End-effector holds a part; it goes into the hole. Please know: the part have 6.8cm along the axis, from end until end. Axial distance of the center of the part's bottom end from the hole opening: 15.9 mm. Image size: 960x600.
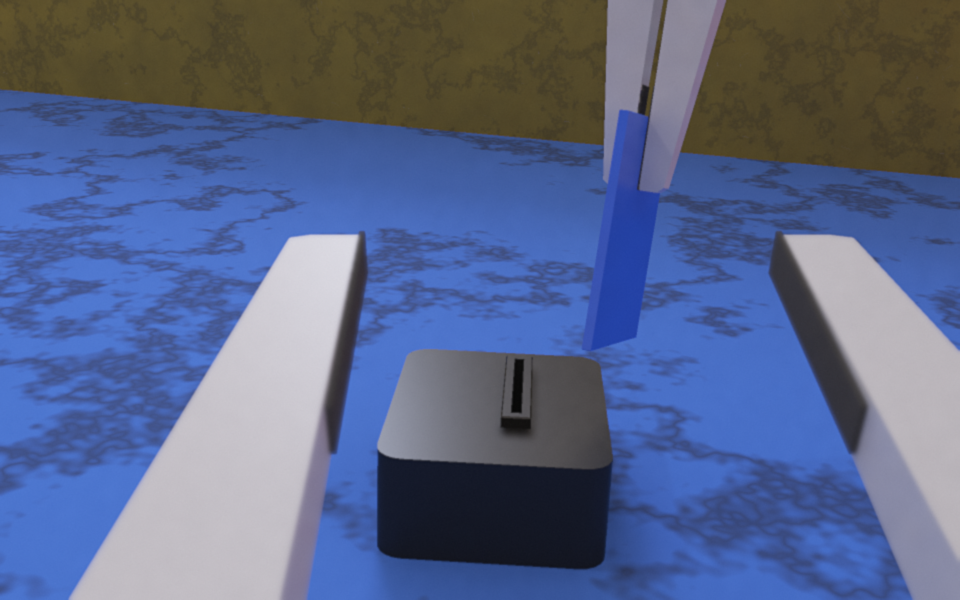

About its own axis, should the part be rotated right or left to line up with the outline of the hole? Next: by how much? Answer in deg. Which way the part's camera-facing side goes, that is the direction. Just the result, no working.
24° right

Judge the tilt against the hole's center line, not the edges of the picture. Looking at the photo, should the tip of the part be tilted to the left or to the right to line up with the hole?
To the right.

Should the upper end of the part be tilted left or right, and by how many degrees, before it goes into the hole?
Left, 5 degrees

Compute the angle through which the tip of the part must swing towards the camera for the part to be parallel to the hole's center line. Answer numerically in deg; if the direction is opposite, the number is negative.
-11

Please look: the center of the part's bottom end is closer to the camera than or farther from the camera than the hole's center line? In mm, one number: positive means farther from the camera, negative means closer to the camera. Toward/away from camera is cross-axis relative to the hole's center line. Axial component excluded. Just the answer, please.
-0.9
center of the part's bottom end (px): x=610, y=343
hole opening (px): x=517, y=384
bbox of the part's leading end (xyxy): [581, 336, 636, 351]
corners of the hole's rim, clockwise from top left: x=514, y=358, x=524, y=359, x=521, y=413, x=510, y=412
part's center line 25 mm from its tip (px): x=623, y=261
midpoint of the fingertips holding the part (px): x=634, y=189
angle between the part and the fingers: 0°
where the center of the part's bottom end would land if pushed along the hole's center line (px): x=606, y=391
